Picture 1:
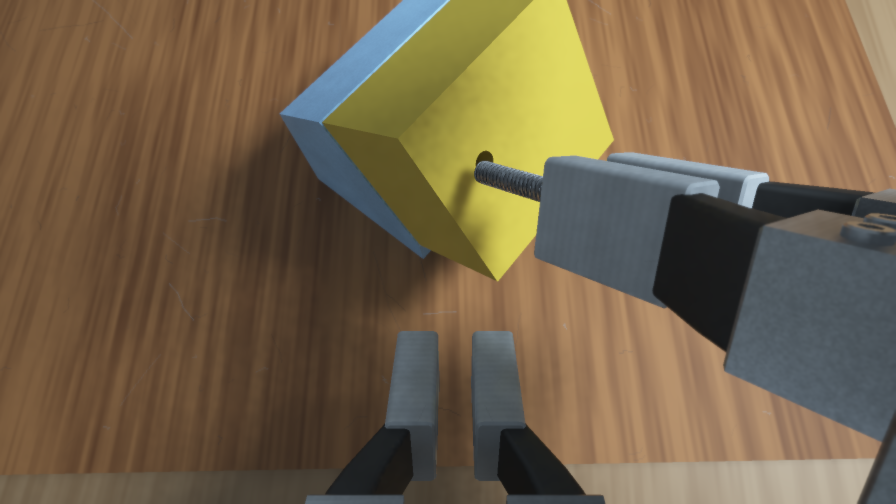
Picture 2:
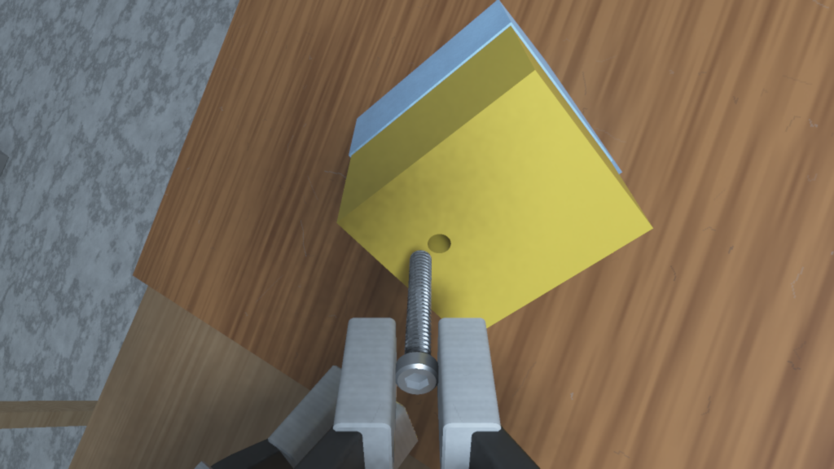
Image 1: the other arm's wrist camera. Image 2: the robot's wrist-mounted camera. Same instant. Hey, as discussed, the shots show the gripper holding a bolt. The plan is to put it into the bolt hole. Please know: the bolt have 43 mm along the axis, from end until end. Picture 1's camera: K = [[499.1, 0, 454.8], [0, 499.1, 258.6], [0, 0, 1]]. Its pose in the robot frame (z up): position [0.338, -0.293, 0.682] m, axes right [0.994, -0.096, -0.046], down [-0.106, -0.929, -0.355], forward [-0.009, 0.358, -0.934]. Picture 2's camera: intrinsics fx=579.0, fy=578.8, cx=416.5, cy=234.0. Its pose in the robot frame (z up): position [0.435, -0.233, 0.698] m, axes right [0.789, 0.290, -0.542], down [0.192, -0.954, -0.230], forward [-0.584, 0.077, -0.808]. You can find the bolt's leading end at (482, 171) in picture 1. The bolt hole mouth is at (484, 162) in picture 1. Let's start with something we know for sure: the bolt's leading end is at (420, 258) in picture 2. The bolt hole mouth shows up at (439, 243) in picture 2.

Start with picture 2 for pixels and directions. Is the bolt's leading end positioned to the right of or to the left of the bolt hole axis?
Left

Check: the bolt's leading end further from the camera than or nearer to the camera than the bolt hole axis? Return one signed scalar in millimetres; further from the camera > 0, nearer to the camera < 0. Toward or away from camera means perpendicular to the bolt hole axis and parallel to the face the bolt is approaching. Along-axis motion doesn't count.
1.2

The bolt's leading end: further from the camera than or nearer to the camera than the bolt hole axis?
Further

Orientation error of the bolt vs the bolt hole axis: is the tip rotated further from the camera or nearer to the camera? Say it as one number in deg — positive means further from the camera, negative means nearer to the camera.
-1

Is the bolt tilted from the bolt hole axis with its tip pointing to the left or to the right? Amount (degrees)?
Right, 1 degree

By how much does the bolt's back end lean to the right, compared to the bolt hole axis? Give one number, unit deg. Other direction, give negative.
-1
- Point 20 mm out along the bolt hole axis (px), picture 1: (539, 175)
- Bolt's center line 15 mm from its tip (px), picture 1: (522, 183)
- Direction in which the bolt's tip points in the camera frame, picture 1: [-0.60, -0.32, 0.73]
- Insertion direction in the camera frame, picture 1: [-0.62, -0.29, 0.73]
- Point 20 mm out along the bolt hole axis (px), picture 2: (441, 289)
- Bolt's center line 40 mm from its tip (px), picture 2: (417, 372)
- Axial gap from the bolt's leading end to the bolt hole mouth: 4.9 mm
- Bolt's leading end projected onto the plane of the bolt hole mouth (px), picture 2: (420, 247)
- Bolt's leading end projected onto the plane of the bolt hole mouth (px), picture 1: (469, 168)
